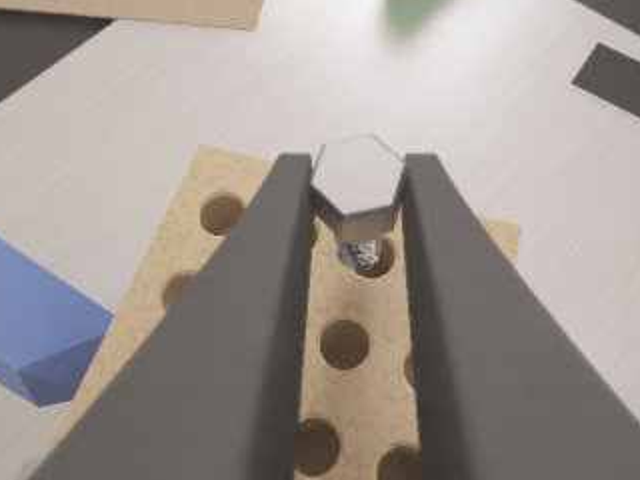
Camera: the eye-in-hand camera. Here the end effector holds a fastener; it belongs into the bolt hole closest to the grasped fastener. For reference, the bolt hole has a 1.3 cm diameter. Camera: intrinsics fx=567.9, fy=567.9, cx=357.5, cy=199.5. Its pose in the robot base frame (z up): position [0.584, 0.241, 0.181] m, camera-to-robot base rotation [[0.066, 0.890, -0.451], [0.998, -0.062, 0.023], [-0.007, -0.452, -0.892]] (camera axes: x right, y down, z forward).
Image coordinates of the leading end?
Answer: (358, 250)
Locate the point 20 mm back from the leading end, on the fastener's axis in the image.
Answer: (358, 219)
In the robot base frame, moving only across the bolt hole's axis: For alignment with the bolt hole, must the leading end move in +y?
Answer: Yes
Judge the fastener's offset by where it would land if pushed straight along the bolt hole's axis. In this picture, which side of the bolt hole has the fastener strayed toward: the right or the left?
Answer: It has strayed toward the left.
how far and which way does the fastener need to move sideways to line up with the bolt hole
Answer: 3.7 mm right
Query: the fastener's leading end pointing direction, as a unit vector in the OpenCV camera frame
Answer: [0.00, 0.45, 0.89]
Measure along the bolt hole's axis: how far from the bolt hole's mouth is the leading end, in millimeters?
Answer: 6.5 mm
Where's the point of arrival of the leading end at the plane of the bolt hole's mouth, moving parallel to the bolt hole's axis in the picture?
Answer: (358, 259)
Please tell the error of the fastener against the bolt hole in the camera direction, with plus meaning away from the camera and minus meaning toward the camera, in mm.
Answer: -1.4 mm
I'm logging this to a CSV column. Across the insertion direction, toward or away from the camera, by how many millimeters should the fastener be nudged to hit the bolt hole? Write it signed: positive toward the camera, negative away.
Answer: -1.4
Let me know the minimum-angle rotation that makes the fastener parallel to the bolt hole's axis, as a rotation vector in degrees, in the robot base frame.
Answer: [0, 0, 0]
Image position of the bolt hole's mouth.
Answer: (371, 255)
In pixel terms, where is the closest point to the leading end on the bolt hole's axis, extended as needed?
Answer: (371, 246)
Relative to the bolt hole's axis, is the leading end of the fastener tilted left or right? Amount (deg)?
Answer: 0.4° left
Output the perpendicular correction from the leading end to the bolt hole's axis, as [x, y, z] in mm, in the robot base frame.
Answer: [-1.1, 3.8, 0.0]
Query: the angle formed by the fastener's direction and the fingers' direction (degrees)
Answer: 61.7
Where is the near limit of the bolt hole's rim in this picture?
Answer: (371, 277)
